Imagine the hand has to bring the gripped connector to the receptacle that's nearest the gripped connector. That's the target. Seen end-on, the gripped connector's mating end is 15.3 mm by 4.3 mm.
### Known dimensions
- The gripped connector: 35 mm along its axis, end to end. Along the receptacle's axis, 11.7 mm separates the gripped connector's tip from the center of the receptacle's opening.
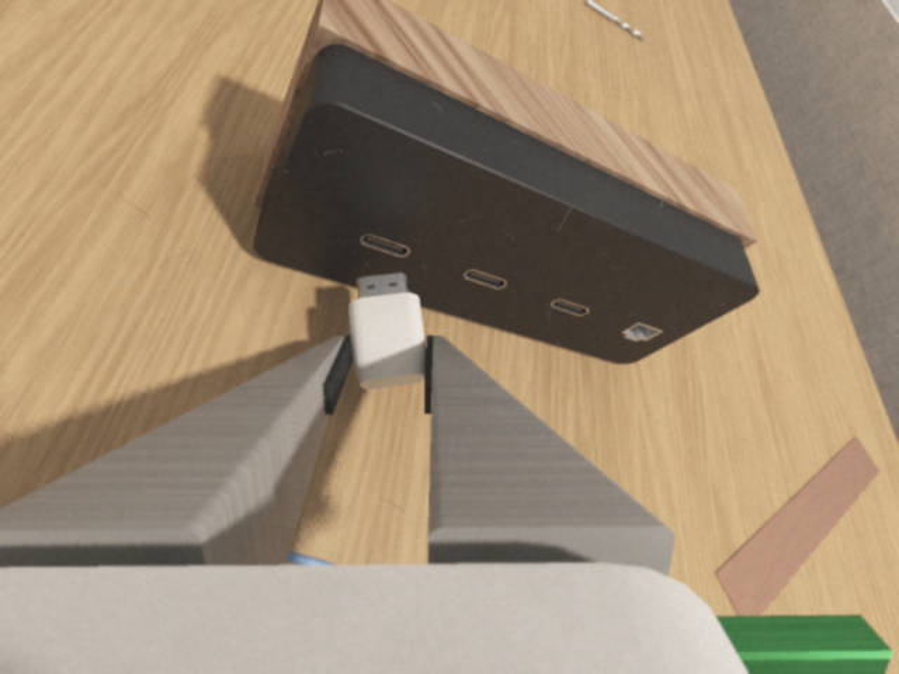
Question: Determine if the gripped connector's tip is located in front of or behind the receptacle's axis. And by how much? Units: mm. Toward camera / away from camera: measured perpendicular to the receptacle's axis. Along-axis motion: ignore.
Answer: 1.6 mm behind
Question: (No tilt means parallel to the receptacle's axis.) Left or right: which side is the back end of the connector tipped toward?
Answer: Right
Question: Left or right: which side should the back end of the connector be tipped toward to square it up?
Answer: Left
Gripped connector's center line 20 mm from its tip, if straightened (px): (378, 333)
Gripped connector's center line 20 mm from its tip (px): (387, 335)
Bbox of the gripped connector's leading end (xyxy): [357, 272, 405, 283]
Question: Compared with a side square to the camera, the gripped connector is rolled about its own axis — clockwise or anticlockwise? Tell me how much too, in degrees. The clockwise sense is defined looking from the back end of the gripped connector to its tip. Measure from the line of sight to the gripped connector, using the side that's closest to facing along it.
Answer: 2° anticlockwise
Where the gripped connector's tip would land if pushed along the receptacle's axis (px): (383, 248)
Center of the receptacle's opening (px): (385, 245)
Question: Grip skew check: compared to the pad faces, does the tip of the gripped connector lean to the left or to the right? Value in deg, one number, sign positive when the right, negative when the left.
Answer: -8
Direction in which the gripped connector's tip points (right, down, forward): [-0.14, -0.89, 0.43]
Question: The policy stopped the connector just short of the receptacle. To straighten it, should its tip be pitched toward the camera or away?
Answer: Its tip should be pitched away from the camera.
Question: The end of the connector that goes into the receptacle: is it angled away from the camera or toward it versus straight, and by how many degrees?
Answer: Toward the camera, 4°
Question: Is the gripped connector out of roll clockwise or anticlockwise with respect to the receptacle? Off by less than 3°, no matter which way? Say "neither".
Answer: Anticlockwise
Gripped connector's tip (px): (381, 278)
